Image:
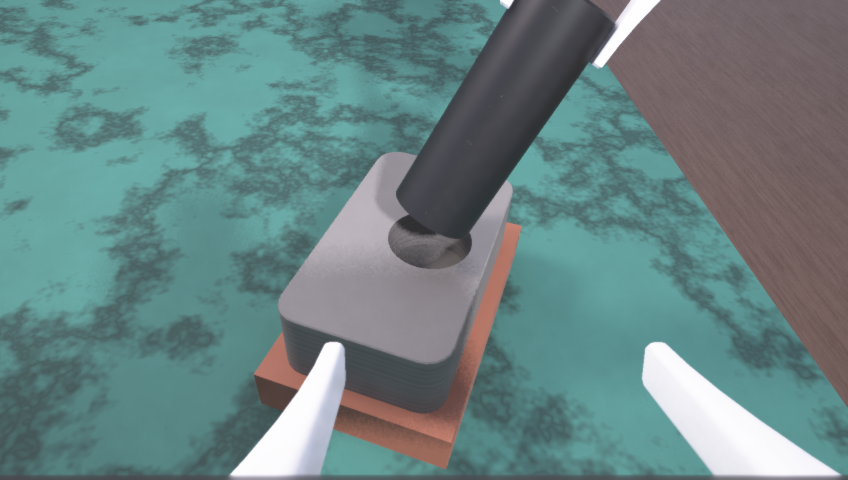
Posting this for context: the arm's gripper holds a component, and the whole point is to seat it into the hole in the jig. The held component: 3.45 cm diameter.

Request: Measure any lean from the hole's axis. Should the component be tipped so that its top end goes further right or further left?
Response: left
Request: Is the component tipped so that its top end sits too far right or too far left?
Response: right
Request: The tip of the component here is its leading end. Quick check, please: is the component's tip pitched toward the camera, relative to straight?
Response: Yes
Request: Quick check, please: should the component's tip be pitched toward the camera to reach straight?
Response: No
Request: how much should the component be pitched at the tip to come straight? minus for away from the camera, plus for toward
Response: -16.3°
